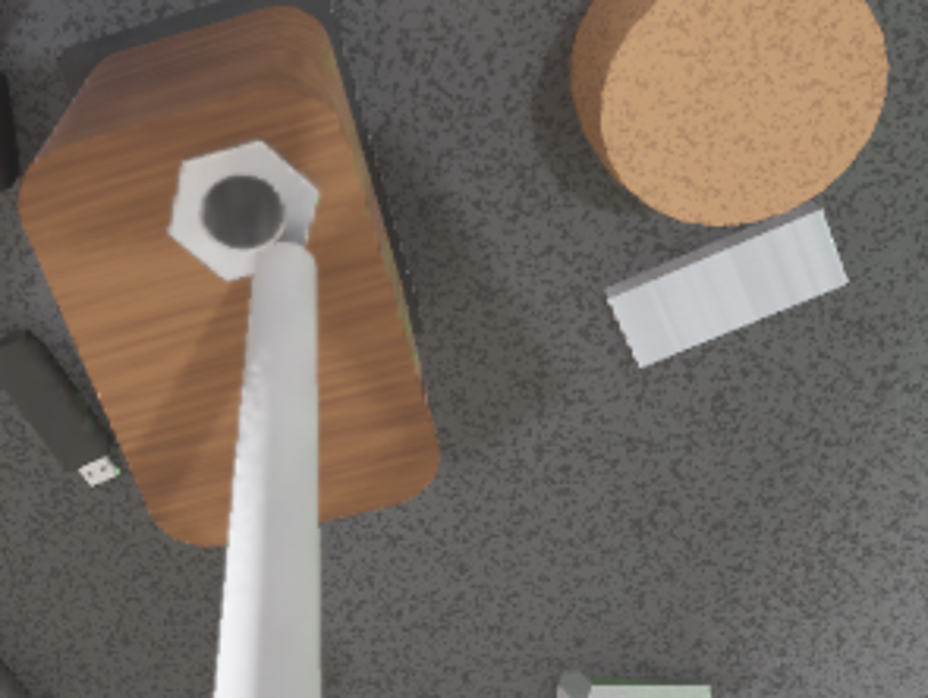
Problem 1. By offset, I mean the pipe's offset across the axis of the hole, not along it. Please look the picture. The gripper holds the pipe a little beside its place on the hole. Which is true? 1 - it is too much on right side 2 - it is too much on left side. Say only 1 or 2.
1
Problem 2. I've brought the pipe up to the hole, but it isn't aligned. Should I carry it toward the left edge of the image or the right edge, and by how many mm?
The left edge, 6.3 mm
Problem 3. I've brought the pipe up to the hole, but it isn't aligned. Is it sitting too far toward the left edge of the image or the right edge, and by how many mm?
The right edge, 6.3 mm
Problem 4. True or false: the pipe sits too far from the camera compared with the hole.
True
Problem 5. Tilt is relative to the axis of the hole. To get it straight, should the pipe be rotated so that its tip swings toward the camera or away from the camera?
Away from the camera
